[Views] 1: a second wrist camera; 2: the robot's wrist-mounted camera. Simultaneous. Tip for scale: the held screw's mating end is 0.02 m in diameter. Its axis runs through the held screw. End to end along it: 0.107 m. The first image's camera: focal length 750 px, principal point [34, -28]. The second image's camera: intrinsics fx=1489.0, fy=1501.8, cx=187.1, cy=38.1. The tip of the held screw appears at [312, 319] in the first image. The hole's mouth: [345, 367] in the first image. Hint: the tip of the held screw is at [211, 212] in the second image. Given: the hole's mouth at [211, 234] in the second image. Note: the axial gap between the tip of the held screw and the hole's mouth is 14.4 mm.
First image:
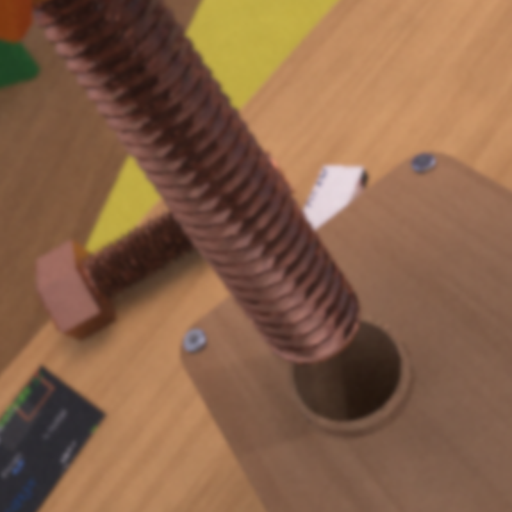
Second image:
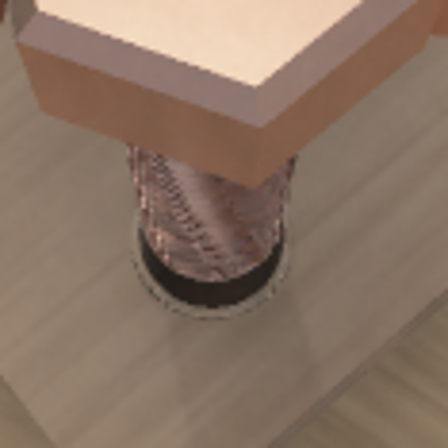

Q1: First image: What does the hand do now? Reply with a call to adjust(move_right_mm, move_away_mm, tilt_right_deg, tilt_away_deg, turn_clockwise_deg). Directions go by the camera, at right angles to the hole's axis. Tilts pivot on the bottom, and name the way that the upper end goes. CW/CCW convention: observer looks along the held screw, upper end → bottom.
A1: adjust(0.0, 0.0, 0, 0, 0)
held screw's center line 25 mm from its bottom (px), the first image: [249, 228]
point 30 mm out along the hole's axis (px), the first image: [273, 263]
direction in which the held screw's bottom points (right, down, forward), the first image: [0.55, 0.79, 0.27]
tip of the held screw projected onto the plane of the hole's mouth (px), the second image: [211, 234]
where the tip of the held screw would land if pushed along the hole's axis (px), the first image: [345, 367]
